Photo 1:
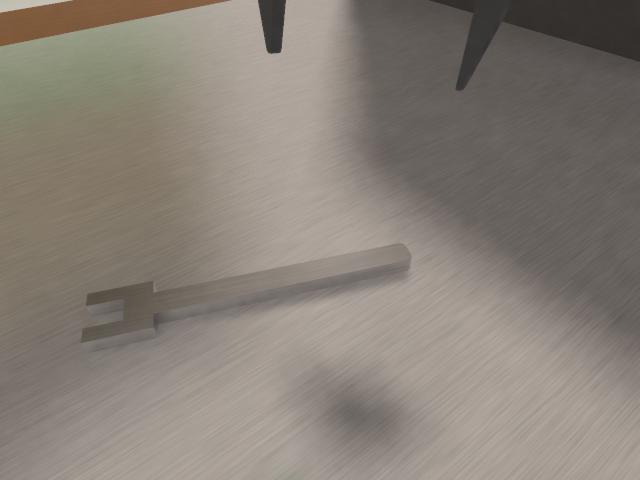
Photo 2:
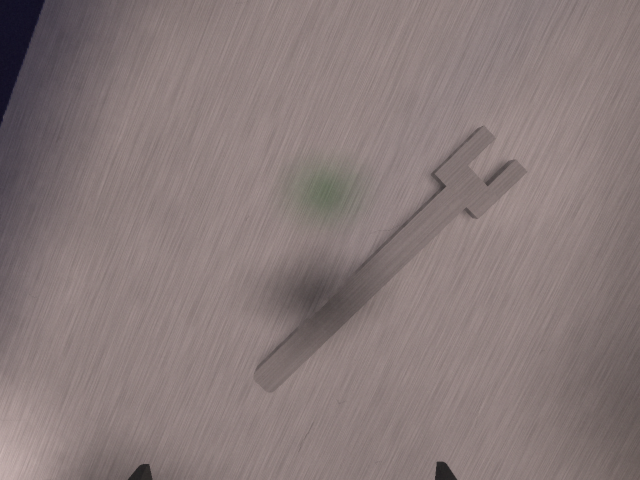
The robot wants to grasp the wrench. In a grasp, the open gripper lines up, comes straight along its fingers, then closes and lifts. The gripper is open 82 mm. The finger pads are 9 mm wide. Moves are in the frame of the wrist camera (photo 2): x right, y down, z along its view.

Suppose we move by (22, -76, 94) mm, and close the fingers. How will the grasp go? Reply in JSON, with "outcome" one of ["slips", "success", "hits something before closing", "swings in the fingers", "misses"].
{"outcome": "misses"}

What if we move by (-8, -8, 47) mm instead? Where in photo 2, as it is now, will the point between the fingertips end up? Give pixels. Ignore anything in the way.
(281, 387)

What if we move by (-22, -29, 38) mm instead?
(240, 340)

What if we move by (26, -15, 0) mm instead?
(383, 421)

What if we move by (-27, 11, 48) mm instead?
(233, 435)

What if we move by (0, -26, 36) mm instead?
(299, 349)

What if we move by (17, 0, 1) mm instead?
(351, 469)
